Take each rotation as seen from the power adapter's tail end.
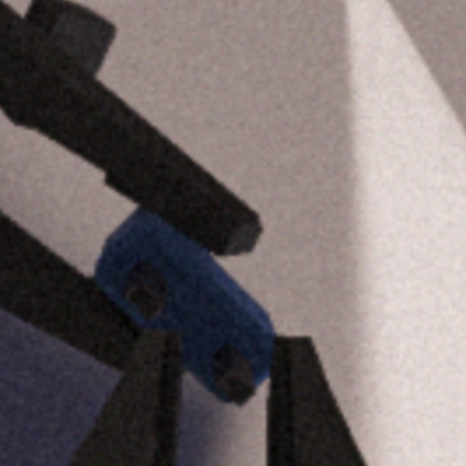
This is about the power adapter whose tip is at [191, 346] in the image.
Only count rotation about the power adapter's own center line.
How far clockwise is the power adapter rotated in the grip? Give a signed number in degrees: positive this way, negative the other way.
-20.6
